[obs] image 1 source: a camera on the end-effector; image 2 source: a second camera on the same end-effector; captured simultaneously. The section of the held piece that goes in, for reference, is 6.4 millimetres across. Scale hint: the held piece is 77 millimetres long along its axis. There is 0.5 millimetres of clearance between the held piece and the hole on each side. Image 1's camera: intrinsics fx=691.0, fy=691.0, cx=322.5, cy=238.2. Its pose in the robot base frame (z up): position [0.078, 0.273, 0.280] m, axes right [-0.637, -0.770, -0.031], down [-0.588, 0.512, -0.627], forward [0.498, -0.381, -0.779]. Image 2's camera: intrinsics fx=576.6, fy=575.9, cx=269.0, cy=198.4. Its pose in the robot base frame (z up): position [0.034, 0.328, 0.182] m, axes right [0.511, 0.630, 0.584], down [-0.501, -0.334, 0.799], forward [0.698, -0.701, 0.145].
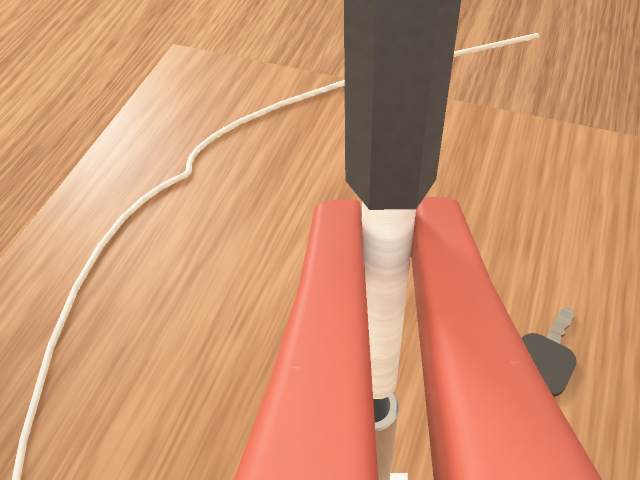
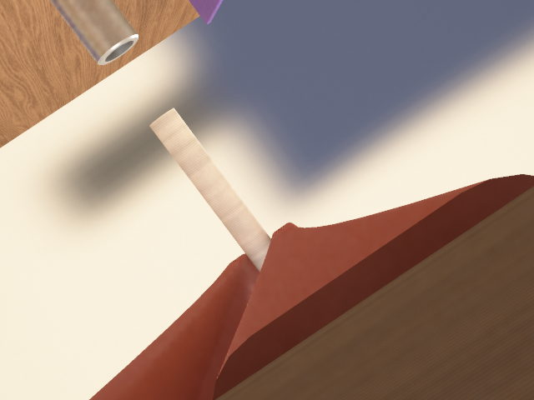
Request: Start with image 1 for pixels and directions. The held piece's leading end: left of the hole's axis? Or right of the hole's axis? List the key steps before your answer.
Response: Tip at [377, 381], hole at [370, 404]
Gap along the axis ≈ 16.6 mm
Pushed straight in, it lands at [374, 422]
Its miss has a component of 4.9 px right
Scale that way ≈ 5.28 px/mm
Offset = 4.9 / 5.28 = 0.9 mm
Answer: Right
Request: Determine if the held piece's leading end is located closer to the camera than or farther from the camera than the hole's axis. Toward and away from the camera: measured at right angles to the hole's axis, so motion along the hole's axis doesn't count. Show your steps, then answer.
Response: Image 1: tip at [377, 381], hole at [370, 404]
Image 2: tip at [161, 116], hole at [119, 51]
Let g be the gap along the axis, d the offset away from image 1's camera, and s the offset to the right in image 1
s ≈ 0.9 mm
In image 1 it looks 3.9 mm out along the axis: 0.43 g + 0.9 d - 0.01 s = 3.9
In image 2 it looks 15.5 mm out along the axis: 0.98 g + 0.2 d + 0.01 s = 15.5
Solving: g = 16.5 mm, d = -3.6 mm
Answer: Closer
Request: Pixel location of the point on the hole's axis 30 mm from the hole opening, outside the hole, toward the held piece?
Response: [375, 321]
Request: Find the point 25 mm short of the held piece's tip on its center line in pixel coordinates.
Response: [382, 299]
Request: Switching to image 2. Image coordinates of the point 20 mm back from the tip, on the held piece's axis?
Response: [218, 192]
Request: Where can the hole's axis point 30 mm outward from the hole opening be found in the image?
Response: [203, 164]
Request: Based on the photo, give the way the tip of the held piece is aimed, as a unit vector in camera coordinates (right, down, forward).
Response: [-0.58, -0.80, -0.14]
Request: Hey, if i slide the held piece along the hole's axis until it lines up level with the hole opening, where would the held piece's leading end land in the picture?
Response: [112, 51]
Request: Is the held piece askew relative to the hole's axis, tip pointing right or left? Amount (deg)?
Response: 0°
